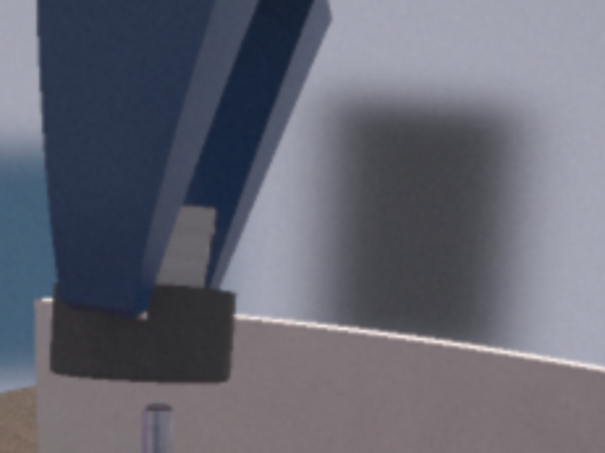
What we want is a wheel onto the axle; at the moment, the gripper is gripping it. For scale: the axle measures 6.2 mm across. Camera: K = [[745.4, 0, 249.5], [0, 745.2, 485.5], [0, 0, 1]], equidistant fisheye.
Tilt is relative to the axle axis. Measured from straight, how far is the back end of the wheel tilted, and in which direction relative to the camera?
5°, away from the camera
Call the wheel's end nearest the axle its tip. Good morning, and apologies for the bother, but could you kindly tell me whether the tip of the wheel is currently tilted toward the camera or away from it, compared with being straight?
Toward
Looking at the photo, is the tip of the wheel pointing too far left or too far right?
It's pointing too far left.
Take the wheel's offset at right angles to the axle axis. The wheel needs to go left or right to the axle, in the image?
Right
